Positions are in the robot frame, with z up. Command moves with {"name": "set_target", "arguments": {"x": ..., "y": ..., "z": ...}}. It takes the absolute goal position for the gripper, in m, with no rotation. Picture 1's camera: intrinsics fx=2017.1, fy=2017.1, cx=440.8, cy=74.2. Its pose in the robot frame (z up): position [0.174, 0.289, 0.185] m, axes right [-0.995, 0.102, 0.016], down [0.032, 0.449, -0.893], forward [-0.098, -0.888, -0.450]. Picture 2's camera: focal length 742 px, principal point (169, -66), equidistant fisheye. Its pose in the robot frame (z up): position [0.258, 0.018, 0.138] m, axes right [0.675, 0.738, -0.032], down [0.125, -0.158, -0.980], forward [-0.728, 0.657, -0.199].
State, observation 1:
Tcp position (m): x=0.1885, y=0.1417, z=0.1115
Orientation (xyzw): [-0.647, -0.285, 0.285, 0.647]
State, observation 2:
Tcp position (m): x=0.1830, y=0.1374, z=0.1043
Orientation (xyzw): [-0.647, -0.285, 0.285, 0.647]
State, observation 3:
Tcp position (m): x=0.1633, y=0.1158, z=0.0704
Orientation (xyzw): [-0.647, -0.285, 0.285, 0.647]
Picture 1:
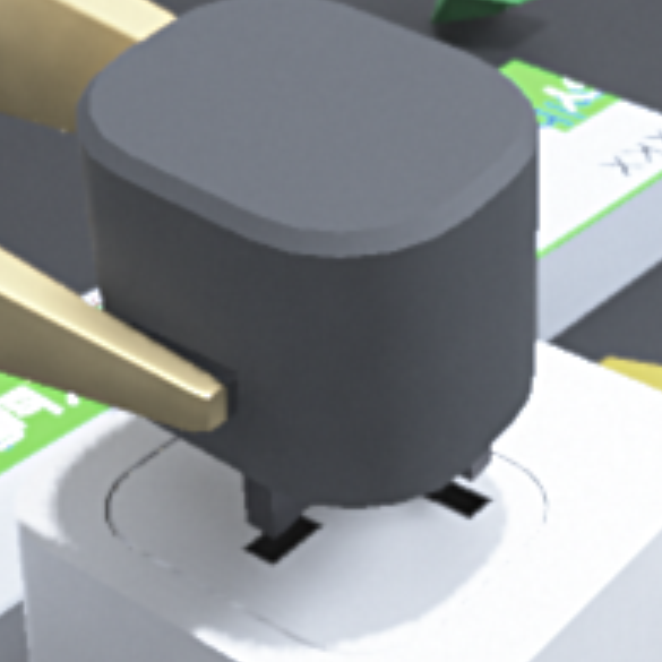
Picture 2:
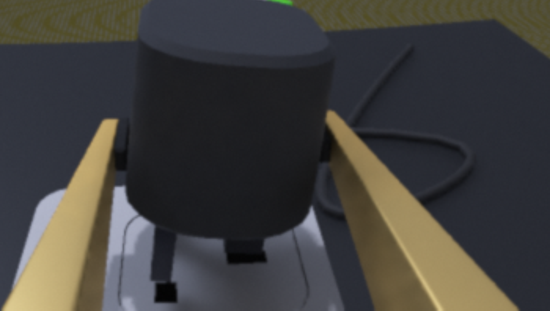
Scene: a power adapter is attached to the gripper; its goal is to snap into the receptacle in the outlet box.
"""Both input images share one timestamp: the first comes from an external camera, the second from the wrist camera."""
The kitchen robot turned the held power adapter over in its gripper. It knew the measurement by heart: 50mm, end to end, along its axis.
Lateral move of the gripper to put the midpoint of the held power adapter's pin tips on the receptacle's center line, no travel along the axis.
{"name": "set_target", "arguments": {"x": 0.1636, "y": 0.1168, "z": 0.0704}}
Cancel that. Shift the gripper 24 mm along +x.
{"name": "set_target", "arguments": {"x": 0.1873, "y": 0.1158, "z": 0.0704}}
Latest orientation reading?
[-0.647, -0.285, 0.285, 0.647]
